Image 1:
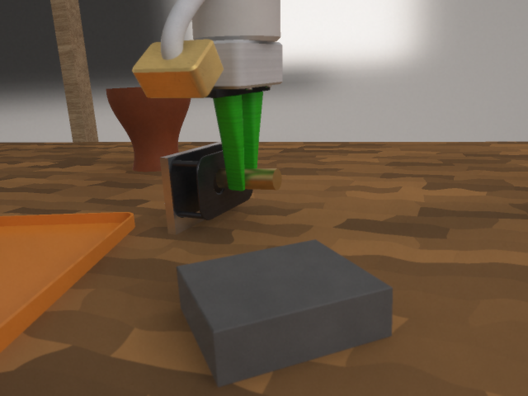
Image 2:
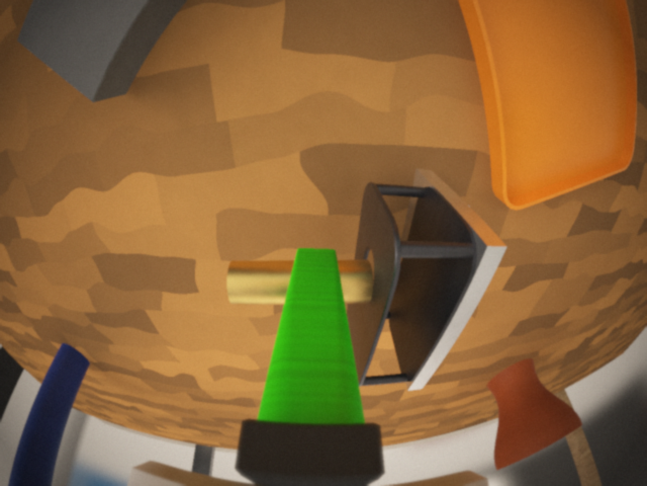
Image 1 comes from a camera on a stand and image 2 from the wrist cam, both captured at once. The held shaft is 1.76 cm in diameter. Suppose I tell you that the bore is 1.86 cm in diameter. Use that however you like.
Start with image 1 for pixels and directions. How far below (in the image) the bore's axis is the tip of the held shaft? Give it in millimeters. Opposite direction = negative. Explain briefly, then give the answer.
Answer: Leading end at [221, 178], bore at [219, 182]
Gap along the axis ≈ 0.4 mm
Pushed straight in, it lands at [221, 178]
Its miss has a component of 4.5 px up in the image
Scale that way ≈ 1.14 px/mm
Offset = 4.5 / 1.14 = 3.9 mm
Answer: -3.9

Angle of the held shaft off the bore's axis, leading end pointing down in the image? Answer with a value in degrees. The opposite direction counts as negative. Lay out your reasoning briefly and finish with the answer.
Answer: Leading end at [221, 178]
50 mm back along its center line: [272, 179]
If it were straight, that would be at [272, 181]
The difference has a component of 1.8 px up in the image
At about 1.2 px/mm, that's 1.8 / 1.2 = 1.5 mm
Its back end leans asin(1.5 / 50) = 2° that way, so its leading end points down in the image
Answer: +2

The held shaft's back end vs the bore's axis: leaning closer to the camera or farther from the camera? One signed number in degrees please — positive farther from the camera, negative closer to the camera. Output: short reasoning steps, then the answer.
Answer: Leading end at [221, 178]
50 mm back along its center line: [272, 179]
If it were straight, that would be at [272, 181]
The difference has a component of 0.2 px closer to the camera
At about 0.52 px/mm, that's 0.2 / 0.52 = 0.4 mm
Its back end leans asin(0.4 / 50) = 0° that way
Answer: 0

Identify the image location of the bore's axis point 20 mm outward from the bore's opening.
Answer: [239, 183]

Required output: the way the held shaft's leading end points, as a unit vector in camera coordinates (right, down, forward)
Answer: [-0.89, -0.04, 0.45]

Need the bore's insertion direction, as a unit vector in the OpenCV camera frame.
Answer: [-0.89, -0.07, 0.45]

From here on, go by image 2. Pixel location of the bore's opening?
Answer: [367, 271]

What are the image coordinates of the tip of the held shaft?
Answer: [367, 281]

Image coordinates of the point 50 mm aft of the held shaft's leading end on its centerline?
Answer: [243, 282]

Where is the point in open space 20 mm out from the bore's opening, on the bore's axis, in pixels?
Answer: [319, 270]

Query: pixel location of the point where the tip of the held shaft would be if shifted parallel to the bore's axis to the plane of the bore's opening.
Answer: [368, 281]
